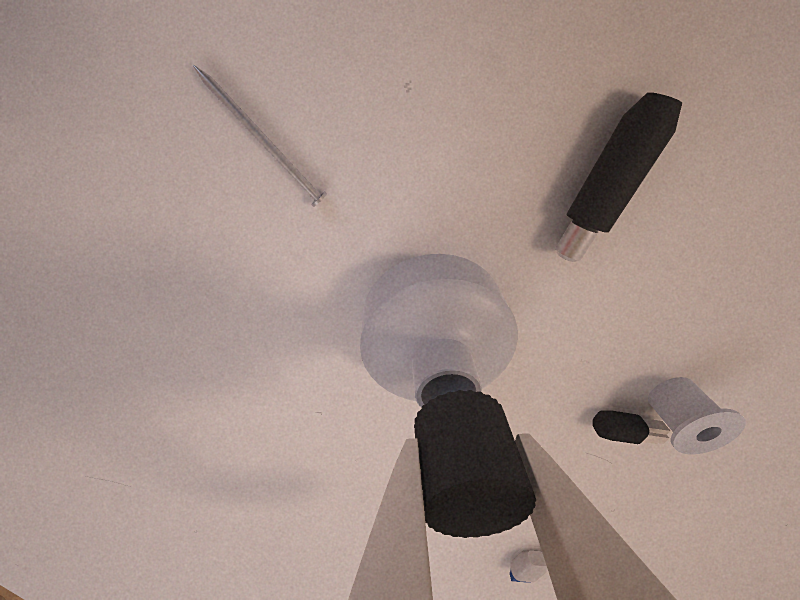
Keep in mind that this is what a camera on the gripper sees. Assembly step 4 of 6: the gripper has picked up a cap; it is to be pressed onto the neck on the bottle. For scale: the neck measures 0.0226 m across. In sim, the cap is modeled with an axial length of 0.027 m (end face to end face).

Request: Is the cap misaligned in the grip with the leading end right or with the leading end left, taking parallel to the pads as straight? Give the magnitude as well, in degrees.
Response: 0 degrees
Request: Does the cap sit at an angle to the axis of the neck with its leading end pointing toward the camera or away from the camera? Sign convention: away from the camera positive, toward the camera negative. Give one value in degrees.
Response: 0
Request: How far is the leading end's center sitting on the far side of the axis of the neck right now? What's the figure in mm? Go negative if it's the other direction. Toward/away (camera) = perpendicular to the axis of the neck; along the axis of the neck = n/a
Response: 1
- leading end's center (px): (459, 421)
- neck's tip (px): (448, 394)
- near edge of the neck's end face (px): (443, 371)
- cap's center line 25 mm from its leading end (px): (477, 503)
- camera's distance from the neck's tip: 12.1 cm
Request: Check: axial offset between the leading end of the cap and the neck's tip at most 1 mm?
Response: no
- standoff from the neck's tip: 10 mm
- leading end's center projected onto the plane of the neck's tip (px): (453, 396)
